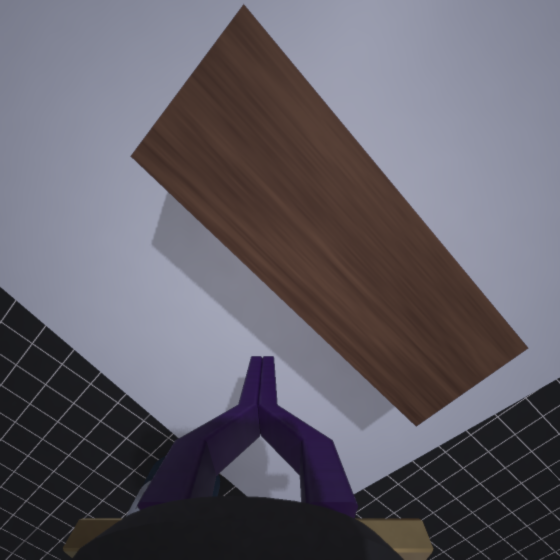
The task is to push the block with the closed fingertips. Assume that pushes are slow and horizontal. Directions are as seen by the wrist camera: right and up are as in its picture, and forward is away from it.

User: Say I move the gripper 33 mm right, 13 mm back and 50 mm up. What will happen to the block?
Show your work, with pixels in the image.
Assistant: The push goes from (263, 372) to (337, 269).
In the image, it goes mostly up.
The center of mass is at (338, 255). Projected to the push's height, it's at (345, 259).
The push's line passes through the center of mass.
Pushing up, through the center of mass, slides it with almost no turn.
Answer: It slides along with almost no turn.
